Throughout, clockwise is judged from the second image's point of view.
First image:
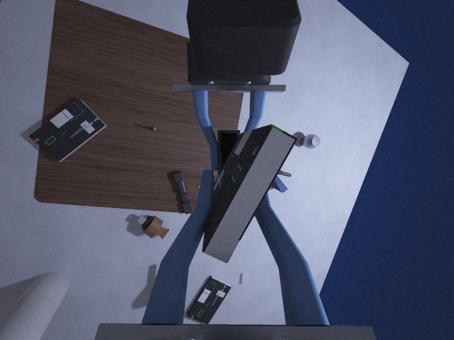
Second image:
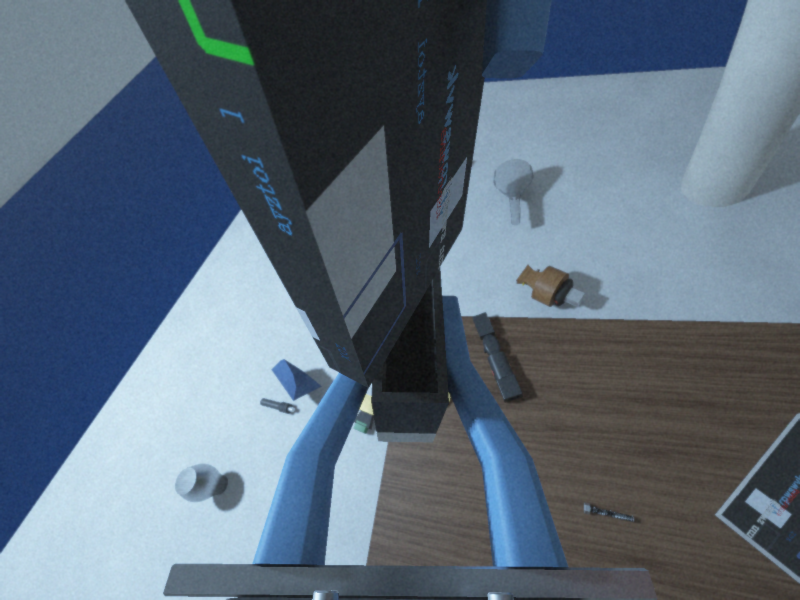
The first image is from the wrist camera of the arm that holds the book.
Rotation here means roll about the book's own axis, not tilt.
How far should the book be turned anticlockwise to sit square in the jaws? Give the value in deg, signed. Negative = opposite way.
28
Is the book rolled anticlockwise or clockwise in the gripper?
clockwise
